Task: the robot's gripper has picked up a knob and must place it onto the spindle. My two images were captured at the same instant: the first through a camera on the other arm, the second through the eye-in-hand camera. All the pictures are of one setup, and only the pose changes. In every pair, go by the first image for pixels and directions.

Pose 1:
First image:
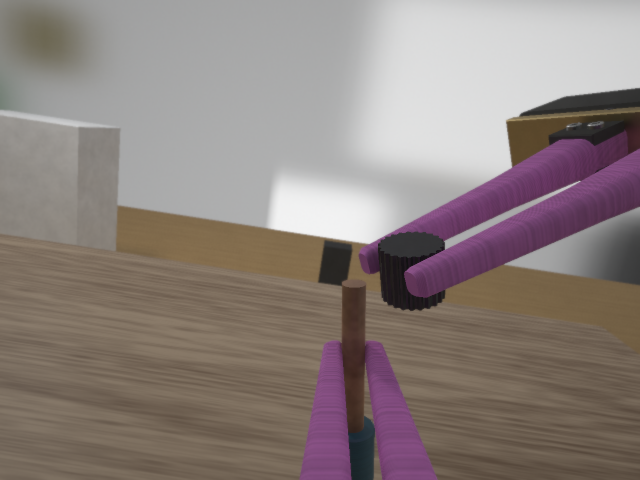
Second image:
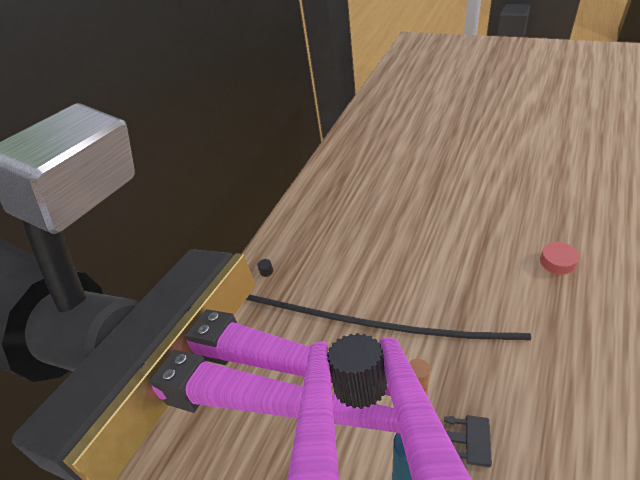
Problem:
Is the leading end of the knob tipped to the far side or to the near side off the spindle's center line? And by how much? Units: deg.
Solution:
far side, 8°
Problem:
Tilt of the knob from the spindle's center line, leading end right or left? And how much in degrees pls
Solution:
right, 5°
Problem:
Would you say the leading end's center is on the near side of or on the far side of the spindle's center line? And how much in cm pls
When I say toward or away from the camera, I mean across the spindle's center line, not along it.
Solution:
near side, 1.3 cm
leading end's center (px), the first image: [413, 294]
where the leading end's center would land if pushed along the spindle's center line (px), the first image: [412, 302]

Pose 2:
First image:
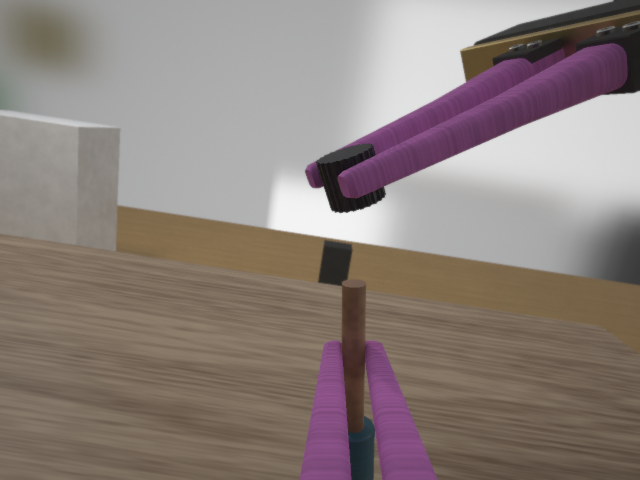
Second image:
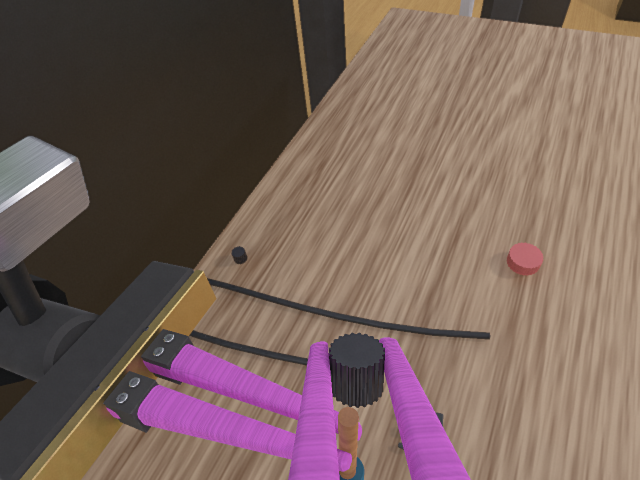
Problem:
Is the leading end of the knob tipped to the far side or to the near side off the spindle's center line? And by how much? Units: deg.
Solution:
far side, 8°
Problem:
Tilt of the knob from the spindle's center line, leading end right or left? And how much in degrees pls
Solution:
right, 16°
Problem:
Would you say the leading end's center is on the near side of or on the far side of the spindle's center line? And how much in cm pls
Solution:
far side, 0.3 cm
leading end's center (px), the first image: [358, 201]
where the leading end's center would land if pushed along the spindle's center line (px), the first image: [357, 280]

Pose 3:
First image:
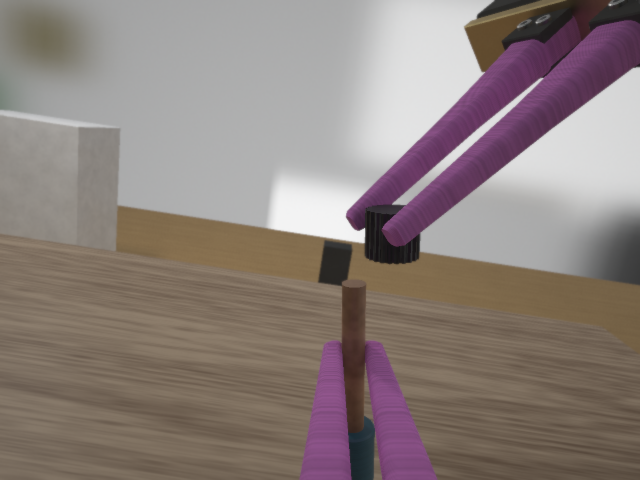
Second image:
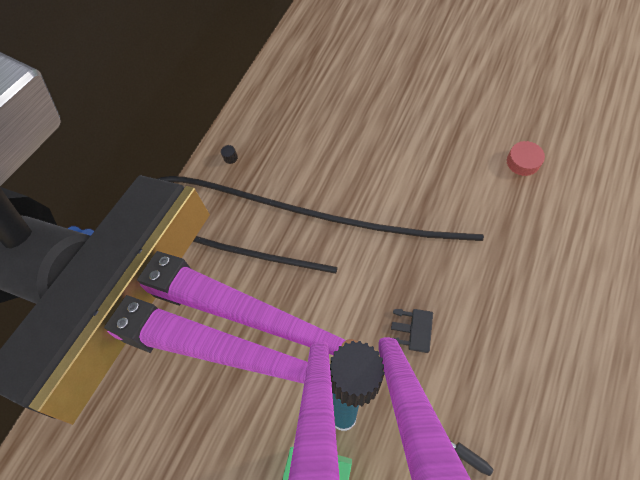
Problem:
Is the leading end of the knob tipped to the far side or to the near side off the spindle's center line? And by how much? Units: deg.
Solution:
0°
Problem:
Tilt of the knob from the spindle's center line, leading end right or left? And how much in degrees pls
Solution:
0°
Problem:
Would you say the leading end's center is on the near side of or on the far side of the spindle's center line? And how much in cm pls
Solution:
far side, 0.7 cm
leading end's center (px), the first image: [391, 256]
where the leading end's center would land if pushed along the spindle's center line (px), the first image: [391, 277]

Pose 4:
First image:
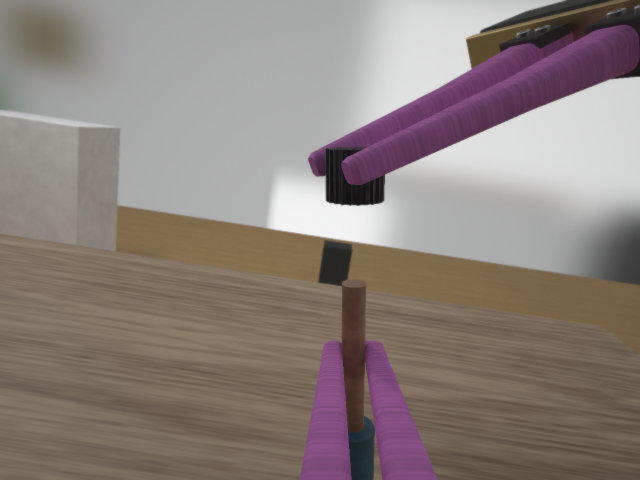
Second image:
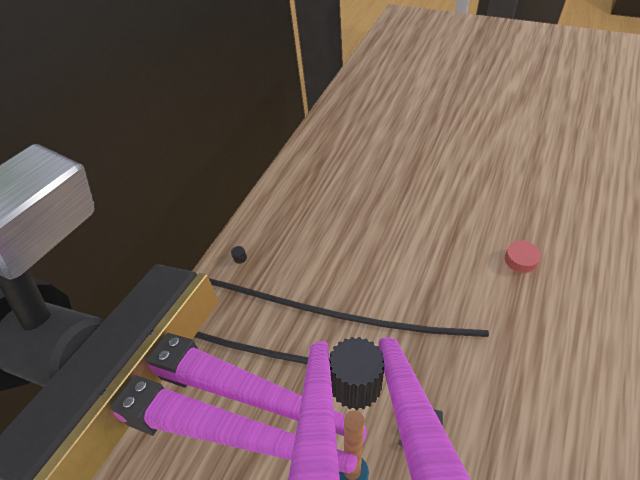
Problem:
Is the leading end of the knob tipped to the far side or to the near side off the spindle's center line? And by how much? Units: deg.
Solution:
0°
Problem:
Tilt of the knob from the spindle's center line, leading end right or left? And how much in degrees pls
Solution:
0°
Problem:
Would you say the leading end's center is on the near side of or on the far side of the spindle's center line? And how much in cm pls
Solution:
0.0 cm
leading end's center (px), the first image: [354, 200]
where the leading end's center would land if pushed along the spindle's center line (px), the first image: [354, 283]

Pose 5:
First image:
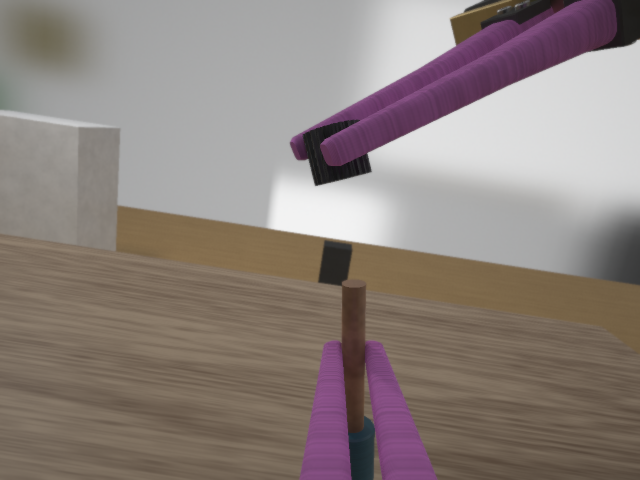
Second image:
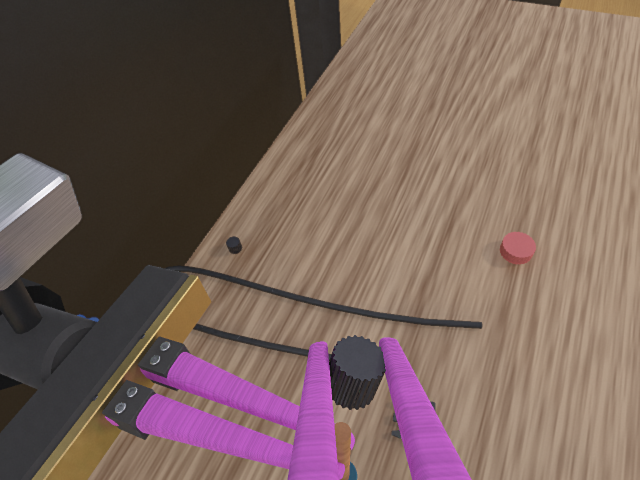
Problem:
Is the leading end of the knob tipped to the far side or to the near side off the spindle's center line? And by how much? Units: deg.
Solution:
near side, 7°
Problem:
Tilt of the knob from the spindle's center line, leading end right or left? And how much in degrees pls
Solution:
right, 14°
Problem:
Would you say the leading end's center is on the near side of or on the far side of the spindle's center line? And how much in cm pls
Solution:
far side, 0.1 cm
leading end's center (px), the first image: [343, 179]
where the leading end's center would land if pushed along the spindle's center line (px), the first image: [343, 281]
